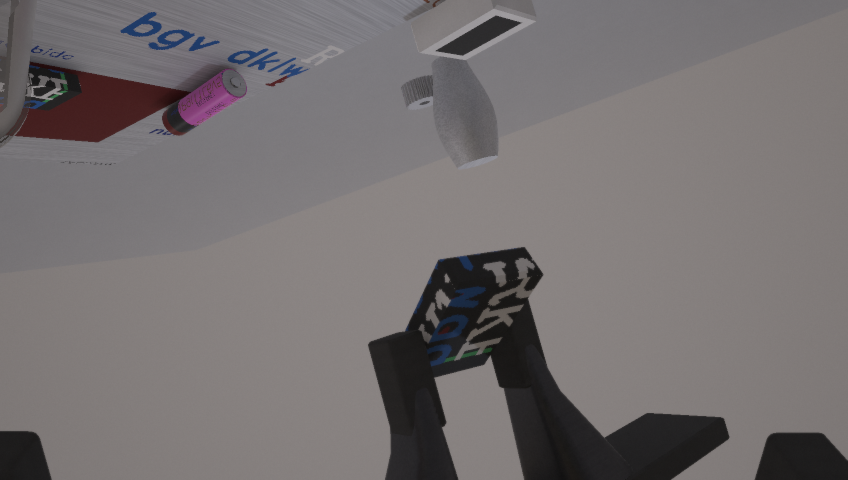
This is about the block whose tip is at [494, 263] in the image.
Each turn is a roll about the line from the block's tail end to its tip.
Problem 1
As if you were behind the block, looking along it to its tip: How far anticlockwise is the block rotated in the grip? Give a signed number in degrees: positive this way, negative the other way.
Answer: 7
